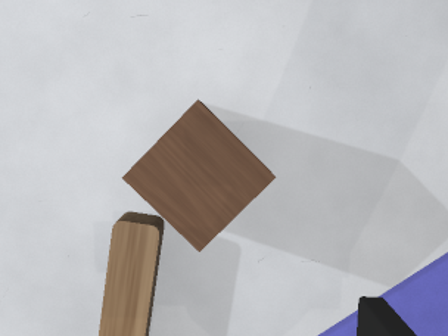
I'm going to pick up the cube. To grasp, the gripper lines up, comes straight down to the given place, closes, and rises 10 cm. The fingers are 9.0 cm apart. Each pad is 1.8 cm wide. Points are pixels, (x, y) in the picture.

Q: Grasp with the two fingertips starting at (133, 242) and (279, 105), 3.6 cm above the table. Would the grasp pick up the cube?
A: Yes.
